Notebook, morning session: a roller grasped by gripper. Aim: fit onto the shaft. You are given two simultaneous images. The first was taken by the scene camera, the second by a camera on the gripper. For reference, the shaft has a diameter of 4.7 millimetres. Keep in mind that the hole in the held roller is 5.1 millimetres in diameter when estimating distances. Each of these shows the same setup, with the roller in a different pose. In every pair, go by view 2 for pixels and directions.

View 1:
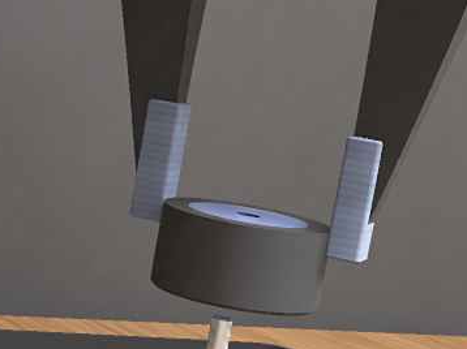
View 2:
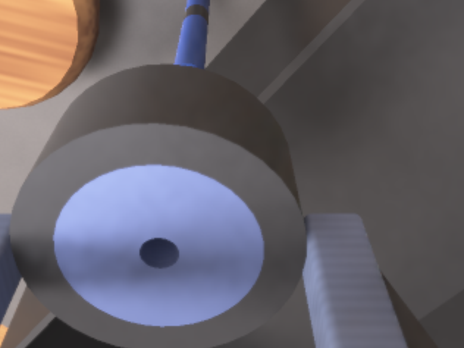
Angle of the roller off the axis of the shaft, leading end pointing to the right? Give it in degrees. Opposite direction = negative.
0
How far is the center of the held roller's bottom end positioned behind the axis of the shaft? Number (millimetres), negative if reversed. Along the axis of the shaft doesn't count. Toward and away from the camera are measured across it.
2.6
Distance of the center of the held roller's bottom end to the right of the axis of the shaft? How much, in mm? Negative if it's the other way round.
-0.4

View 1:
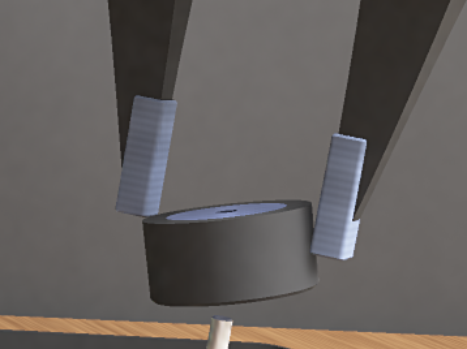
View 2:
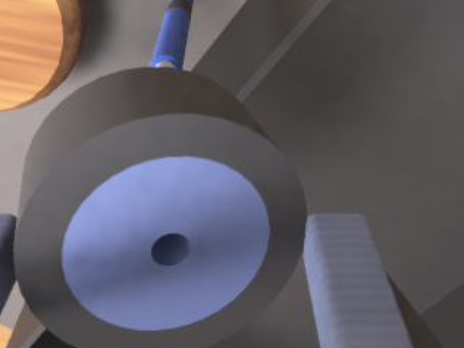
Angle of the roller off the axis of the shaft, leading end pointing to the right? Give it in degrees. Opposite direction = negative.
-14
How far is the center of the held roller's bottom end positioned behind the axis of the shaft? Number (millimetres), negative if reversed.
5.1
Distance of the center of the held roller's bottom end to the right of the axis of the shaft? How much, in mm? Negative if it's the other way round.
1.3

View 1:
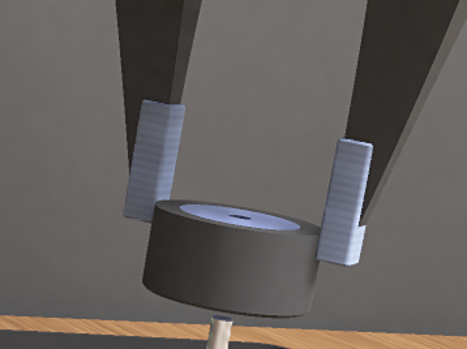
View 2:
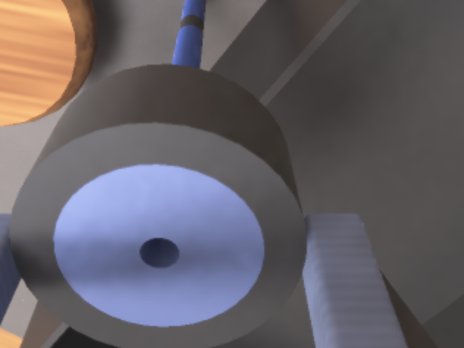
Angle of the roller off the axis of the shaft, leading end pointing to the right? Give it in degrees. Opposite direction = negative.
0
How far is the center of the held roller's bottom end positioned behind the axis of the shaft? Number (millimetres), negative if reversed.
-0.1
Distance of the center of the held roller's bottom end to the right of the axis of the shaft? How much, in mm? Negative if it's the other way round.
0.1

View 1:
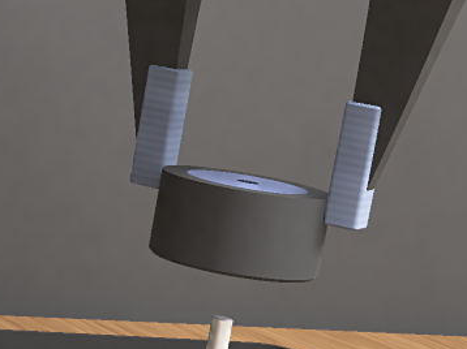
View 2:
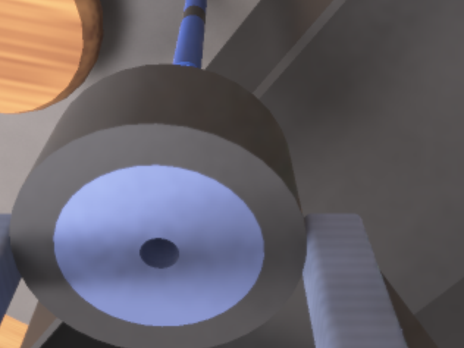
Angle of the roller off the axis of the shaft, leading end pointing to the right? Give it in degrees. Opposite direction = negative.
0
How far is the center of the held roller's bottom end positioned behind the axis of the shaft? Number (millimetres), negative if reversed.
0.0
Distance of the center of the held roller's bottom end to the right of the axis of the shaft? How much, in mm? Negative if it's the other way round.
0.0

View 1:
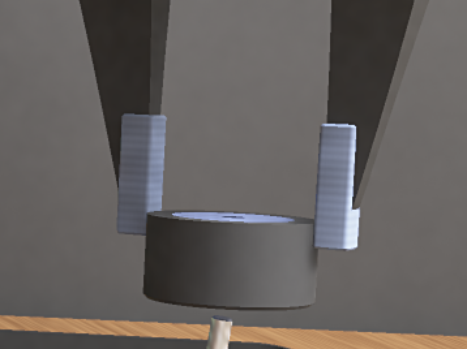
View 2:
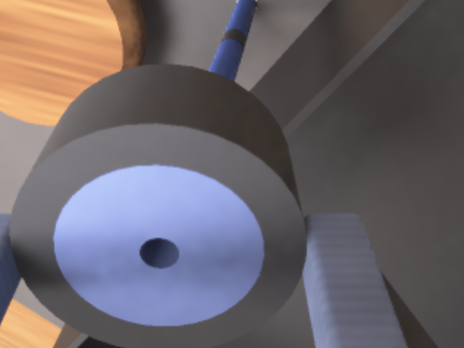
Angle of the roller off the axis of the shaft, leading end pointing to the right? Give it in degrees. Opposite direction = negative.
-8
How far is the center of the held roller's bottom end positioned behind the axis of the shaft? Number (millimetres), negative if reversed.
-2.1
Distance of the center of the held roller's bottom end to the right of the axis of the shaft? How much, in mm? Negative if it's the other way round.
-2.4
